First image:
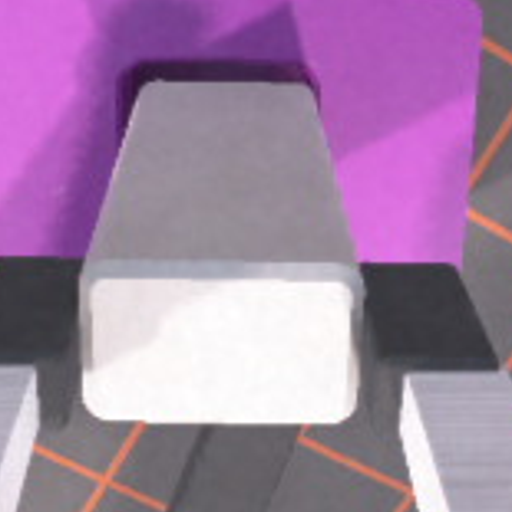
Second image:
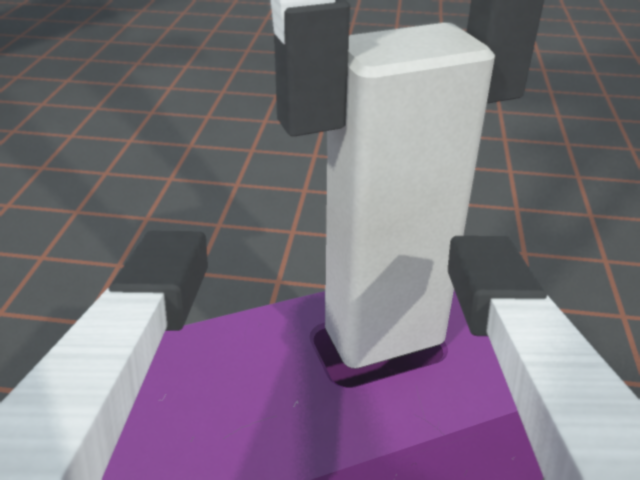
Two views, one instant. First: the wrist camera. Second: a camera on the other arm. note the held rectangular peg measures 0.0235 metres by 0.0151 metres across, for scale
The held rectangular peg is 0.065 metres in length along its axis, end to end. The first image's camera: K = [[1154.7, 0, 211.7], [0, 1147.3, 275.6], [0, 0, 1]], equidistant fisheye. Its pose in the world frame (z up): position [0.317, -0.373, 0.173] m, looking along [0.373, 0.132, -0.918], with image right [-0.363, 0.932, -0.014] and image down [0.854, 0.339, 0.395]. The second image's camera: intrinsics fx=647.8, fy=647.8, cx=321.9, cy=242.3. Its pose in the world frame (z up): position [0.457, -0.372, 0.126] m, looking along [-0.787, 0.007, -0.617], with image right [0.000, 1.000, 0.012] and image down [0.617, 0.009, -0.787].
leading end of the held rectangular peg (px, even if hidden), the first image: (225, 134)
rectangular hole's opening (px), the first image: (217, 127)
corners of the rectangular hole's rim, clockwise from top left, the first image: (121, 63), (315, 66), (310, 190), (122, 187)
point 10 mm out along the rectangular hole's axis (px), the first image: (216, 148)
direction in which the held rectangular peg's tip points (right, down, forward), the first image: [0.02, -0.39, 0.92]
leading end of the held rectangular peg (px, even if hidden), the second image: (384, 334)
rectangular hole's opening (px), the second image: (378, 342)
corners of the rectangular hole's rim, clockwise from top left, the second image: (308, 329), (412, 302), (450, 355), (337, 388)
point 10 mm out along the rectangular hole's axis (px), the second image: (381, 309)
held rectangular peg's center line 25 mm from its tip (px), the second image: (392, 245)
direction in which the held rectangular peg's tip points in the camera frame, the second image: [-0.01, 0.79, 0.61]
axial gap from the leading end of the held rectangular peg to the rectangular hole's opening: 2.3 mm
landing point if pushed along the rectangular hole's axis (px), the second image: (383, 342)
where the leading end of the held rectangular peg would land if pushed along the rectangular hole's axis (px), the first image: (225, 129)
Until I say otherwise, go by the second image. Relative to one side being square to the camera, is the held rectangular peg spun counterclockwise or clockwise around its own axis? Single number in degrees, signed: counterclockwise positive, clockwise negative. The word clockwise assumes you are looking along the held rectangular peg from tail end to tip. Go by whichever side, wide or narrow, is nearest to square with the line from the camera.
29
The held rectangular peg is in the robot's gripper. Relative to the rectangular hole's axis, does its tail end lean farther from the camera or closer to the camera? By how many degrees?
0°
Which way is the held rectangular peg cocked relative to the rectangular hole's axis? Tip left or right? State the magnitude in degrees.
0°
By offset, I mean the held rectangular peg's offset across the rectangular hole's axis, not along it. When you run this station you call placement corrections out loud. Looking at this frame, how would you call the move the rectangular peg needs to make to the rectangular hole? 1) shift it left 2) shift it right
1
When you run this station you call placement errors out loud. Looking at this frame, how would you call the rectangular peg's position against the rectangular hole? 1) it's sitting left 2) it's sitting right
2
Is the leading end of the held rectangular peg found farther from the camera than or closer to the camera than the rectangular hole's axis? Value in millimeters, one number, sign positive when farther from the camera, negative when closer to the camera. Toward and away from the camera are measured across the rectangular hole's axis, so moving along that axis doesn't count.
0.3
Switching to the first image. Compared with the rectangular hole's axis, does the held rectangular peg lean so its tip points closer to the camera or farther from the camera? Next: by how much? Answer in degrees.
0°
